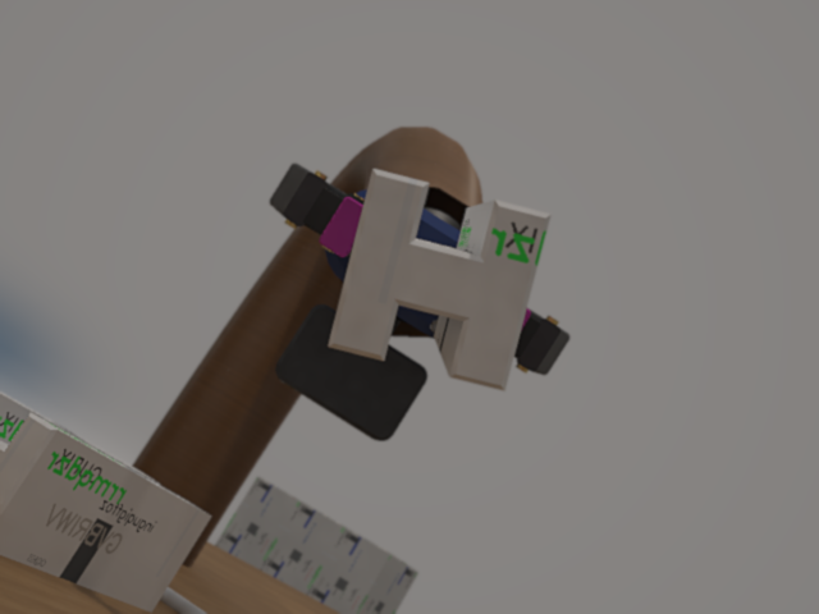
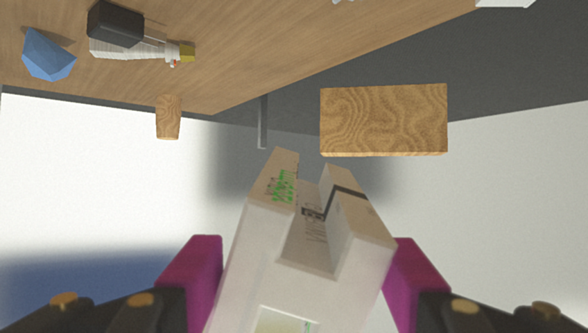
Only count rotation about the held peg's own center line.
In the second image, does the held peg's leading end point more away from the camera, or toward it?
away
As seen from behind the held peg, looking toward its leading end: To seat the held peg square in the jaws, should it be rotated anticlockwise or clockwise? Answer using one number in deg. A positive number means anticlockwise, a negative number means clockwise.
18
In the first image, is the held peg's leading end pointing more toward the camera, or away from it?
toward
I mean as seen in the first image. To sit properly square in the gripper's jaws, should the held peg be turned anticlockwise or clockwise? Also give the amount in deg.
18 degrees clockwise
